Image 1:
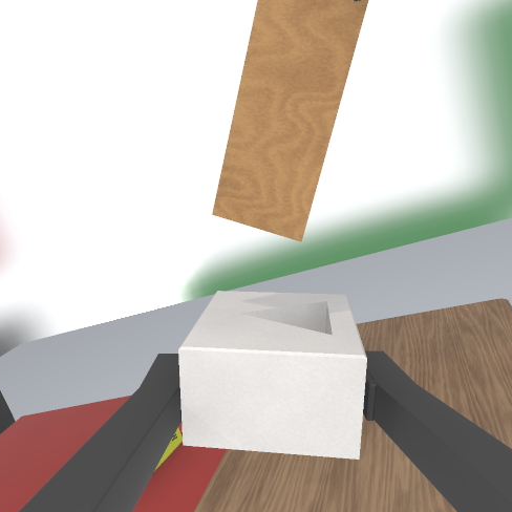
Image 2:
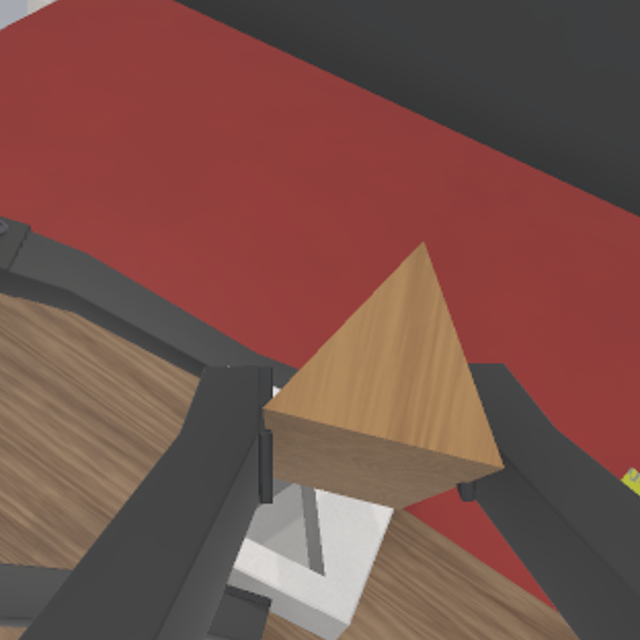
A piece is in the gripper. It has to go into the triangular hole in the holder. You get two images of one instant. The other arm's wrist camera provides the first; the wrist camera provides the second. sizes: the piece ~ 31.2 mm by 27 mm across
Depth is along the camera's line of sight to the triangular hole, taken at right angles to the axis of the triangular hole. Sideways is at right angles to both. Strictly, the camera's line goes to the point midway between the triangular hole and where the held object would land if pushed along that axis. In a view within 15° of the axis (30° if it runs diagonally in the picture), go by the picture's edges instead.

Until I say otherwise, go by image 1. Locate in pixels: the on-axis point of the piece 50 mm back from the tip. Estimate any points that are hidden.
(307, 60)
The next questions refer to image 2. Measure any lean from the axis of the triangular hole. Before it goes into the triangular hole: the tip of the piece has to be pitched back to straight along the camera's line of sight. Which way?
Toward the lens
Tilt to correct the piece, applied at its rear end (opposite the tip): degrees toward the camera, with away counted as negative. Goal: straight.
-13.5°
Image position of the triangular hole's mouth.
(281, 513)
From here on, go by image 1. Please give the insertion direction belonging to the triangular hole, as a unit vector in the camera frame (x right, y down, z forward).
[0.01, 0.96, 0.29]
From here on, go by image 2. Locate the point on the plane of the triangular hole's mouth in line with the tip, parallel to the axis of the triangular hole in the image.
(327, 488)
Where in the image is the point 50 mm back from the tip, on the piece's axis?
(359, 428)
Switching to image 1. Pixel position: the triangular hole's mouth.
(298, 315)
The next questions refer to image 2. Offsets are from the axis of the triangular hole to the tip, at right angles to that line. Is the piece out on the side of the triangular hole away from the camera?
Yes
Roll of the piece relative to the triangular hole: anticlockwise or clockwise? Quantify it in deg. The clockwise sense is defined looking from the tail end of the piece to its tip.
Anticlockwise, 11.2°
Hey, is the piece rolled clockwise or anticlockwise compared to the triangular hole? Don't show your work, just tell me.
Anticlockwise
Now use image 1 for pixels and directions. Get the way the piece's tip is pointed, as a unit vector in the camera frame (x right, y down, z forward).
[-0.22, 0.93, 0.30]
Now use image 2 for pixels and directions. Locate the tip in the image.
(342, 455)
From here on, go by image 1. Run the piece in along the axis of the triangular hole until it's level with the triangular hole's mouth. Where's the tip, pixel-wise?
(265, 306)
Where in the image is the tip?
(266, 226)
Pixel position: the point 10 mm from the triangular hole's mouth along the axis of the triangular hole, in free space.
(299, 285)
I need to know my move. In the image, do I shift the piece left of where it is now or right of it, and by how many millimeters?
Right of it, 11.0 mm
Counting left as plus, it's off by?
11.0 mm
